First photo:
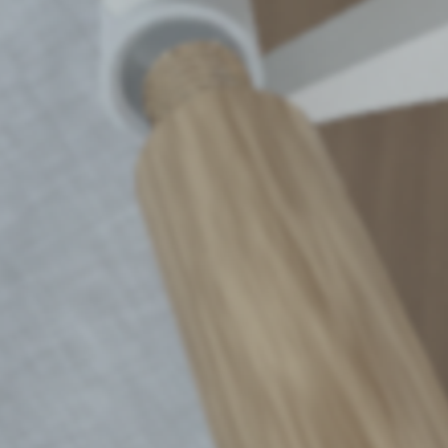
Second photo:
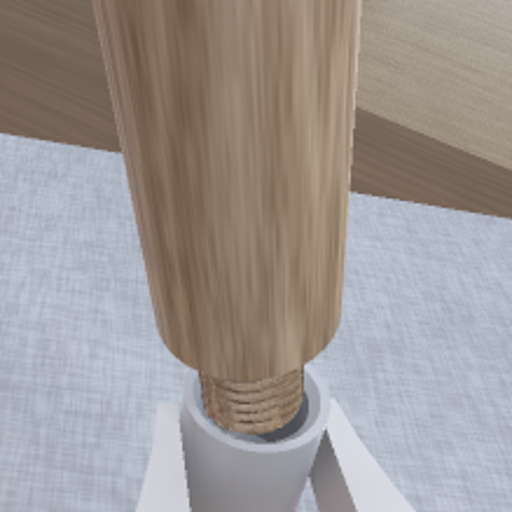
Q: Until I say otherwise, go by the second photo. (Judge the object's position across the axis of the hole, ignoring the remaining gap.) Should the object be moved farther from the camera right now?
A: Yes
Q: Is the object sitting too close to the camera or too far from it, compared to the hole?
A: Too close
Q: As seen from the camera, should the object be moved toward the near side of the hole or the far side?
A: far
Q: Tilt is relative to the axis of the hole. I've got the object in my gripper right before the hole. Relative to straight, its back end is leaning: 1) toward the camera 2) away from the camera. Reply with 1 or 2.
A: 1
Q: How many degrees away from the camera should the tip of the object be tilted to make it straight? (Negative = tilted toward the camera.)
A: -8°
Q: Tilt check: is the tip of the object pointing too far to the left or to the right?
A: right
